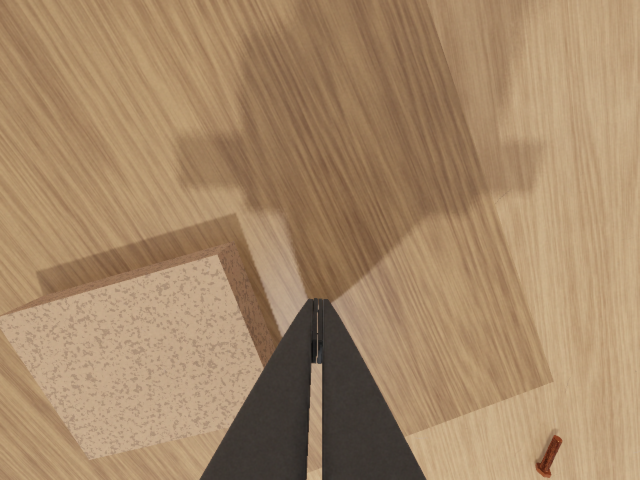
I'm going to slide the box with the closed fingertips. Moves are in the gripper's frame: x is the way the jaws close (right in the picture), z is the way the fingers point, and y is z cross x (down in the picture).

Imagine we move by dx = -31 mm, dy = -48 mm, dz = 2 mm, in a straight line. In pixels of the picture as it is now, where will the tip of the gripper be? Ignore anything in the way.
[243, 204]

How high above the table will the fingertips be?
10 mm

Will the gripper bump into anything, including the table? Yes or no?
No
